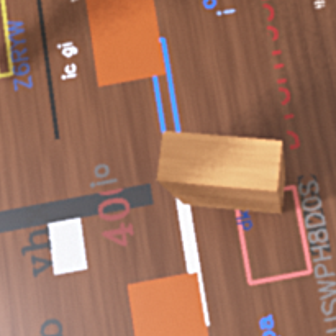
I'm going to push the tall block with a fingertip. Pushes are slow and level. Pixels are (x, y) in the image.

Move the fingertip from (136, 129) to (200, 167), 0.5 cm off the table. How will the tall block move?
It slides along with almost no turn.
